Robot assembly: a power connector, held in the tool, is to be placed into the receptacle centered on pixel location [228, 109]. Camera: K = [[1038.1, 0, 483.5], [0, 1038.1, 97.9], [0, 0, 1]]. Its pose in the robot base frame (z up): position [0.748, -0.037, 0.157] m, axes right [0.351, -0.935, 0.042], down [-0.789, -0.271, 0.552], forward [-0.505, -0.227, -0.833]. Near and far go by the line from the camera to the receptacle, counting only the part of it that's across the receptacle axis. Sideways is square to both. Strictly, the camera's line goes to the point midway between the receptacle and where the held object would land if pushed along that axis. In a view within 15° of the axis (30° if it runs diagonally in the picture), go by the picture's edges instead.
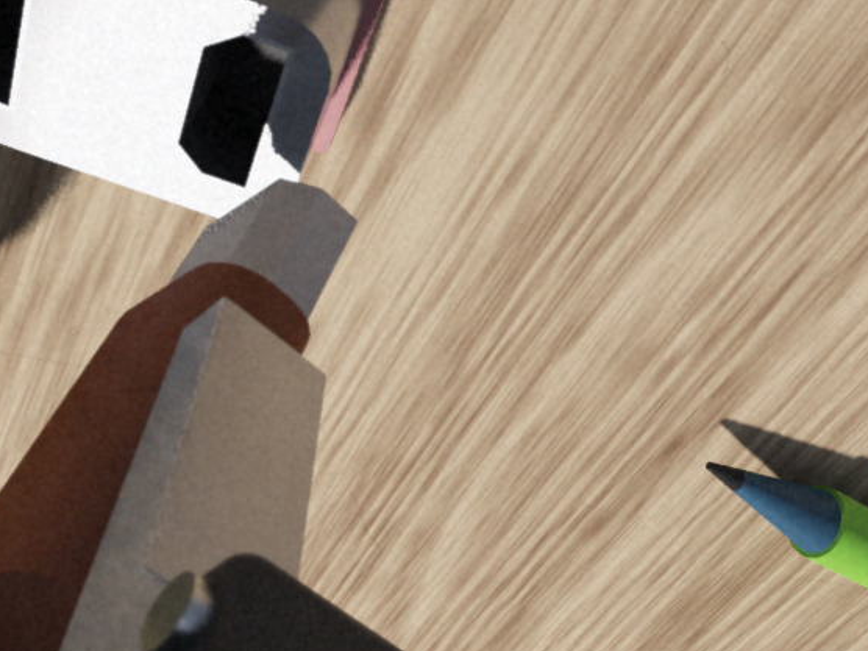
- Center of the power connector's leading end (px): [271, 227]
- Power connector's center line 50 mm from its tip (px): [52, 598]
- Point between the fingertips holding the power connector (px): [131, 450]
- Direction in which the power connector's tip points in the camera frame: [0.25, -0.59, 0.77]
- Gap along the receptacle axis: 15.5 mm
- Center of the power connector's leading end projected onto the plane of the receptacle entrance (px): [299, 160]
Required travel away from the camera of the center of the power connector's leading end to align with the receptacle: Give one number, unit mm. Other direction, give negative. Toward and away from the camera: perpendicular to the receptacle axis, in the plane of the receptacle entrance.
-2.8
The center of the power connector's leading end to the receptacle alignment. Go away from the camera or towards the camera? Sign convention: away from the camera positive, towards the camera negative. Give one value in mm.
-2.8
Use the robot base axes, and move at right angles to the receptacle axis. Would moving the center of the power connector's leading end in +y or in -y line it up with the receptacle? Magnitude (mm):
+y, 11.5 mm
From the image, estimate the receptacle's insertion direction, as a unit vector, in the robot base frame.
[0.00, -0.13, -0.99]
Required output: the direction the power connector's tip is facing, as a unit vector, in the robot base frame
[0.17, -0.25, -0.95]
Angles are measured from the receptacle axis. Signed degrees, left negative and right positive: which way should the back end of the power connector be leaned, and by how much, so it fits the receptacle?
+5.7°
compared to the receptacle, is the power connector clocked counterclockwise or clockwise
clockwise
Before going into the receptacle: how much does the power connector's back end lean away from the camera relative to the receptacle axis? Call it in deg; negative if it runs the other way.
10.5
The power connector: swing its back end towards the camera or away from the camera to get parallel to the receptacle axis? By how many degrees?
Towards, 10.5°
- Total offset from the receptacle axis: 12.4 mm
